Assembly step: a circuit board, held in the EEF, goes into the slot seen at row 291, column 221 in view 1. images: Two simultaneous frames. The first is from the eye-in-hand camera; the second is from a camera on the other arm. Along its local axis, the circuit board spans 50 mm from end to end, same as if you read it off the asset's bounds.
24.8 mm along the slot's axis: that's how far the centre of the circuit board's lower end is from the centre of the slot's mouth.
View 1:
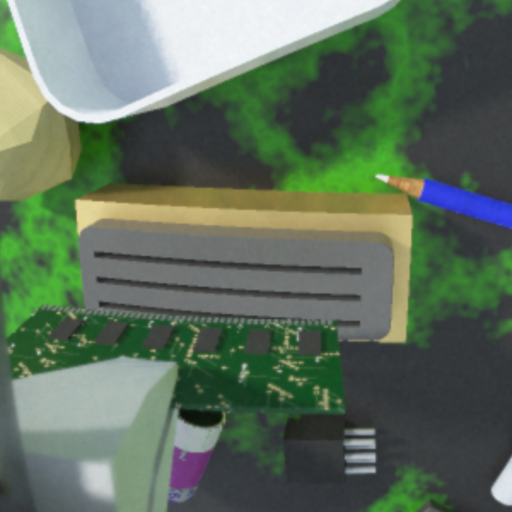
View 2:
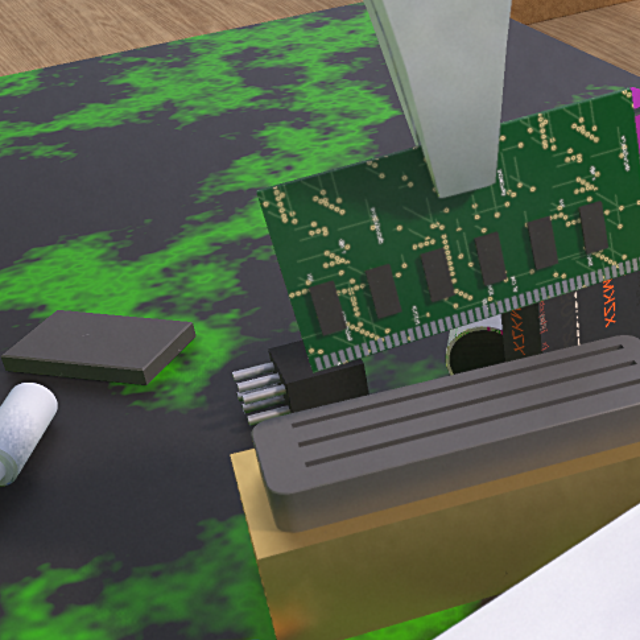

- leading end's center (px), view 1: x=182, y=317
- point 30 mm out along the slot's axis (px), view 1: x=198, y=327
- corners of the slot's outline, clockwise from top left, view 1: x=100, y=276, x=356, y=294, x=355, y=301, x=100, y=283
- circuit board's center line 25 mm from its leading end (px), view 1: x=164, y=354
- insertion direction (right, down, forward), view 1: [0.07, -0.09, 0.99]
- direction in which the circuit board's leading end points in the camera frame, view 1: [-0.02, -0.09, 1.00]
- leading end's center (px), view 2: x=488, y=316
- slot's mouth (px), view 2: x=473, y=401
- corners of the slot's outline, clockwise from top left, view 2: x=304, y=441, x=628, y=361, x=631, y=365, x=305, y=445
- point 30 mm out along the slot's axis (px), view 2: x=462, y=303
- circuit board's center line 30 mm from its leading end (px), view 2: x=466, y=213
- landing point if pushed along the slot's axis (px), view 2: x=497, y=396
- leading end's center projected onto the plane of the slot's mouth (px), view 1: x=203, y=289
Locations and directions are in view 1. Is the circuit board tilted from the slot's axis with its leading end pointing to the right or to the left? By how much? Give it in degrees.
left, 5 degrees
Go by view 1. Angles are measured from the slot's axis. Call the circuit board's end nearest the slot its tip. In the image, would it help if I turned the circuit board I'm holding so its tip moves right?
Yes
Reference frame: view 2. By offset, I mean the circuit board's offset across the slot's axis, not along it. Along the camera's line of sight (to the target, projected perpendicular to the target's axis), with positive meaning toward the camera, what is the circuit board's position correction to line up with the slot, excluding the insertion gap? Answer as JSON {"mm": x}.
{"mm": 1.2}
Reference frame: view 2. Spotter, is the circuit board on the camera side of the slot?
No
